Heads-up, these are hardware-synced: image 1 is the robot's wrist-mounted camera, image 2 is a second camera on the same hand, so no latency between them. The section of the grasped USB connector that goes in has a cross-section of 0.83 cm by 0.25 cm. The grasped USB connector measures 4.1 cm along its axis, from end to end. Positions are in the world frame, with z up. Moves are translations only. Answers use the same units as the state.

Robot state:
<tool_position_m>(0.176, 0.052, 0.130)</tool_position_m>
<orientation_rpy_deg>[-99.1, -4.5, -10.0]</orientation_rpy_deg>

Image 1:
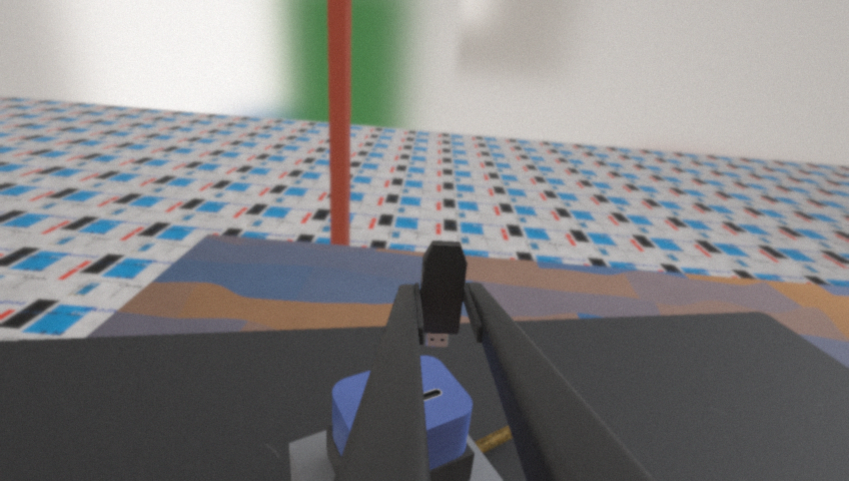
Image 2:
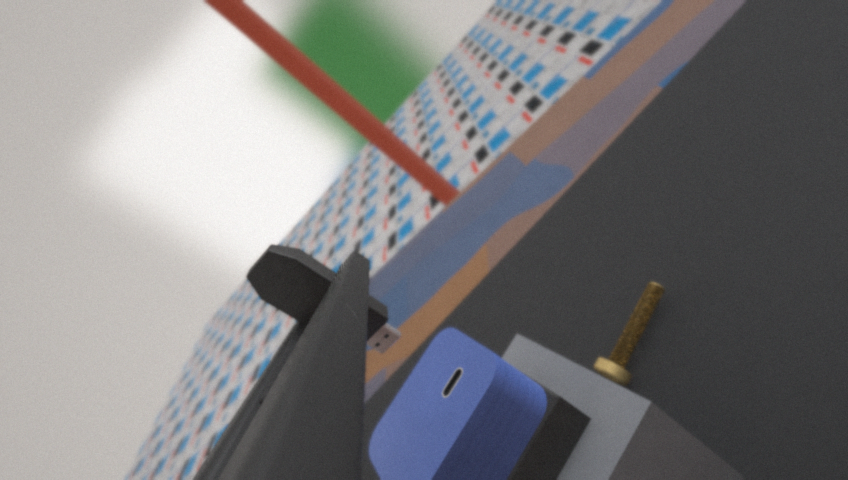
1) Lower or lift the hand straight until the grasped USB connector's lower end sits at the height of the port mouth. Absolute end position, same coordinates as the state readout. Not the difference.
(0.176, 0.052, 0.106)
